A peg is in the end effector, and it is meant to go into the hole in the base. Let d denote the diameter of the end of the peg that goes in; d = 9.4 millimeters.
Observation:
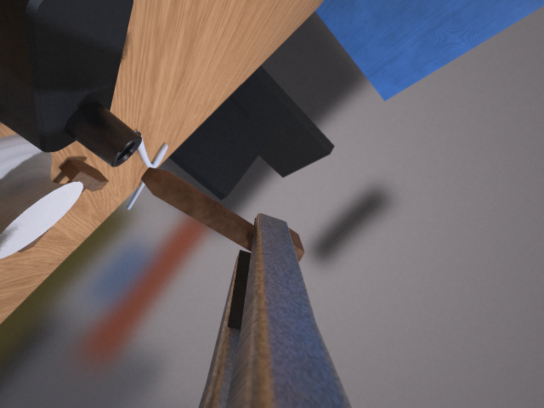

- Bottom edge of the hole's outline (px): [118, 162]
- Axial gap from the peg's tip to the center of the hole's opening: 10.8 mm
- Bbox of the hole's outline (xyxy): [118, 142, 137, 162]

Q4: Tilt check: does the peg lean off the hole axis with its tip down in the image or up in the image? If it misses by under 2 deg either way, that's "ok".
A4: Down

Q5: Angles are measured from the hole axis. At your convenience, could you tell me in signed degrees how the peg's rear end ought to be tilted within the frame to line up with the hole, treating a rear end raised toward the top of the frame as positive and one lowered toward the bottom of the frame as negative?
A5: -7°
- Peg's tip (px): [145, 172]
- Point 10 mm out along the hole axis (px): [151, 170]
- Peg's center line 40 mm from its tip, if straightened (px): [239, 245]
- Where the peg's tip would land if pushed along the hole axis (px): [114, 149]

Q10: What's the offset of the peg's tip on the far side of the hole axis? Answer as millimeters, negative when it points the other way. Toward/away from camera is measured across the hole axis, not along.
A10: -13.9
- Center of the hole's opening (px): [128, 152]

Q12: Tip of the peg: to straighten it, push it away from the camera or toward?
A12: Away
